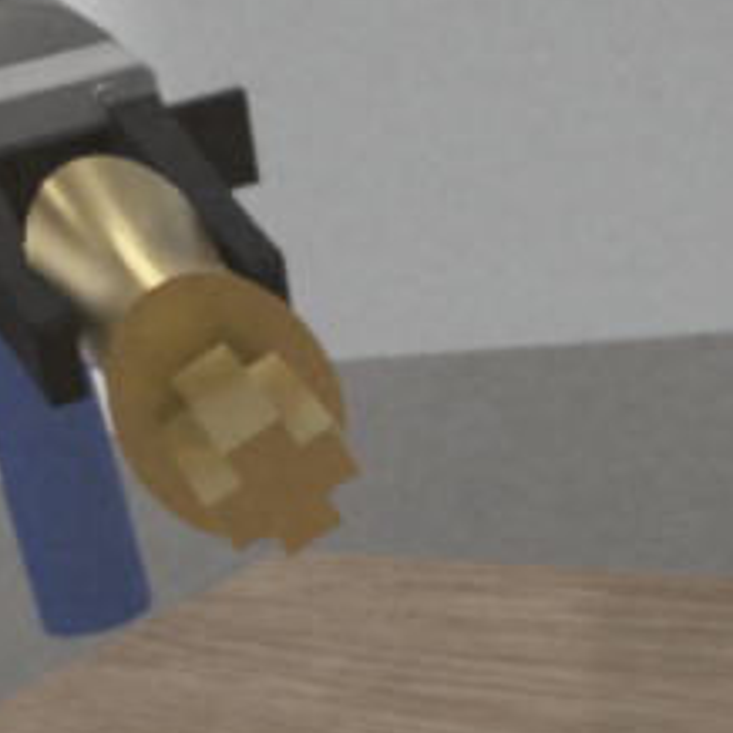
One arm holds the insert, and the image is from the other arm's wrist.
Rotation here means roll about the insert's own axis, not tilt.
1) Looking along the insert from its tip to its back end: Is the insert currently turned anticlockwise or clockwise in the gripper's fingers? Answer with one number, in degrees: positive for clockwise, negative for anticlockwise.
-20
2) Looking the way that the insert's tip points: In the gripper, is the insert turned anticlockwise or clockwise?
Clockwise
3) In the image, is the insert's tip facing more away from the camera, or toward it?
Toward
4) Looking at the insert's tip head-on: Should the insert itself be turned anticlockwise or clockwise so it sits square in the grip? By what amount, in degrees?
Clockwise, 20°
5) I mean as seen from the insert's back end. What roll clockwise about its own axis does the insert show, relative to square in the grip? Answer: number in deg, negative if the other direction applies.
20
